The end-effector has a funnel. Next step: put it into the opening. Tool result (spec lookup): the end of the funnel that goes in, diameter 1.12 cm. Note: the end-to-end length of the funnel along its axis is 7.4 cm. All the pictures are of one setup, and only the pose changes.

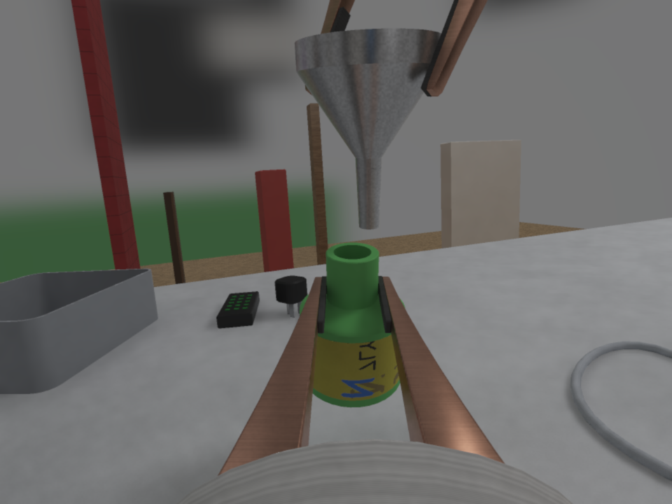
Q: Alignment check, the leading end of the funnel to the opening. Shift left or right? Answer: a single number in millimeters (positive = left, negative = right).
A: 7.2

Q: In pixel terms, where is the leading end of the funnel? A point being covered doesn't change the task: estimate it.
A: (369, 226)

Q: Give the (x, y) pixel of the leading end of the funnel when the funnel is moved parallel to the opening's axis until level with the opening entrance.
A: (368, 244)

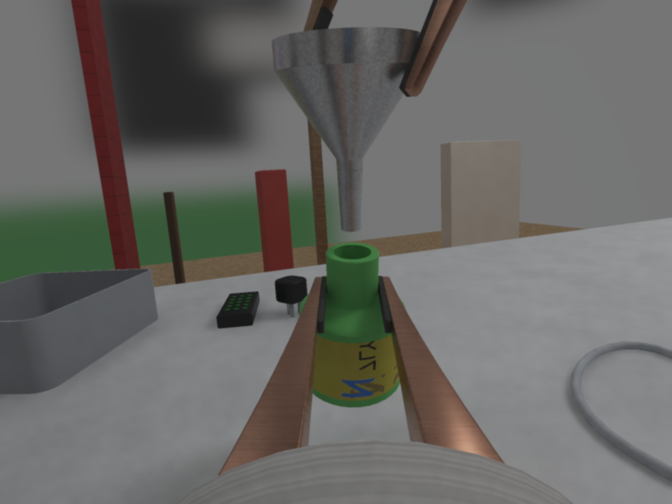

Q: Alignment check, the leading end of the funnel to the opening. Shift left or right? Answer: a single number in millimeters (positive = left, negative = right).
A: -0.6

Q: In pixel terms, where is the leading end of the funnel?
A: (351, 228)

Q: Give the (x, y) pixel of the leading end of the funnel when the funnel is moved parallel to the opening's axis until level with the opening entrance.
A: (351, 247)

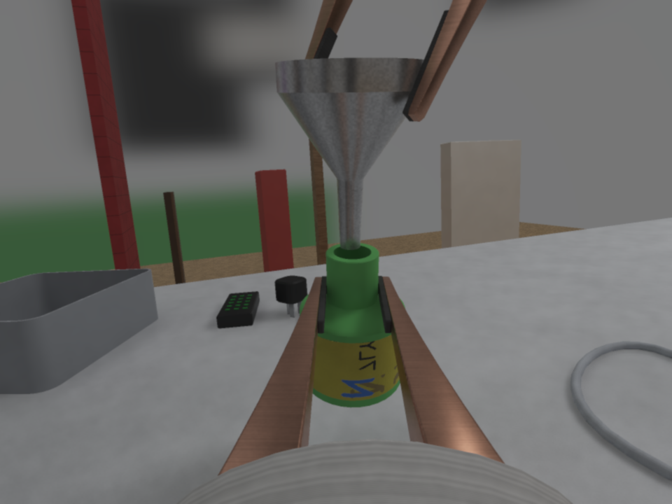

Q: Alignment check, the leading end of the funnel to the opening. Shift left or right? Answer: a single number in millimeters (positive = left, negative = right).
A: -1.0

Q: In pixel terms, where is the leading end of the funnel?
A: (350, 246)

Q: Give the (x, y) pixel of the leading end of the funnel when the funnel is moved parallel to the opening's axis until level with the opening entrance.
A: (350, 248)

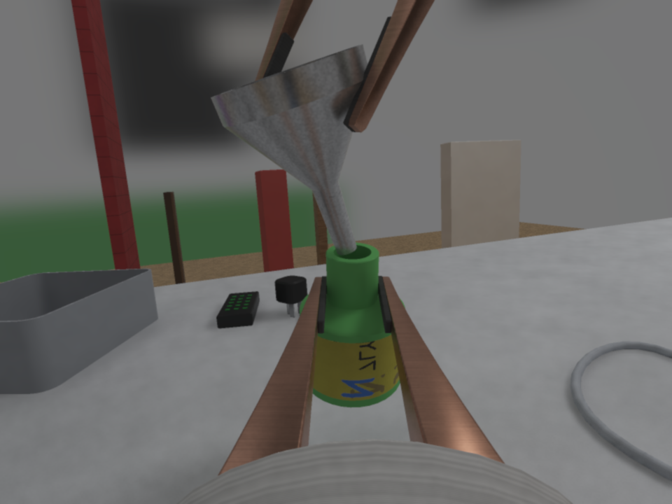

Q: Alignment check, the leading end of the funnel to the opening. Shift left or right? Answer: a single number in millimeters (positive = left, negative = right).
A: -2.5

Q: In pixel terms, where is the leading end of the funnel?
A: (346, 249)

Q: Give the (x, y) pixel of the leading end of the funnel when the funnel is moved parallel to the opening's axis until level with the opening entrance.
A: (346, 252)

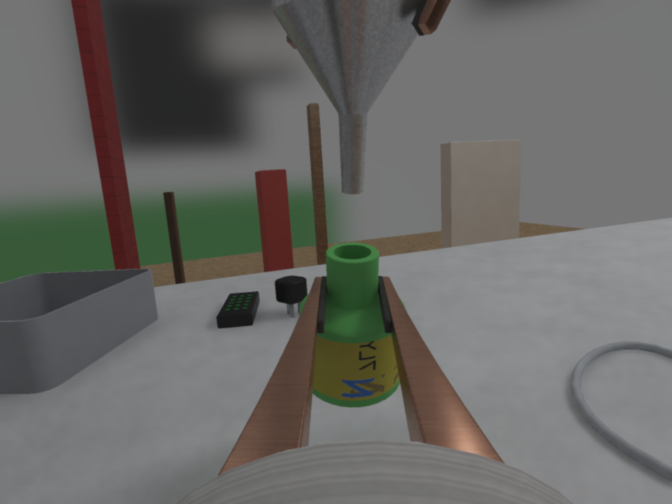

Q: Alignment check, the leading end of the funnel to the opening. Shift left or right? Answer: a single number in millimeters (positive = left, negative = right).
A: 0.0

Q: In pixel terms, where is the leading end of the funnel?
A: (352, 191)

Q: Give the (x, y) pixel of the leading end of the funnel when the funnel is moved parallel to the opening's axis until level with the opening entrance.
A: (352, 251)
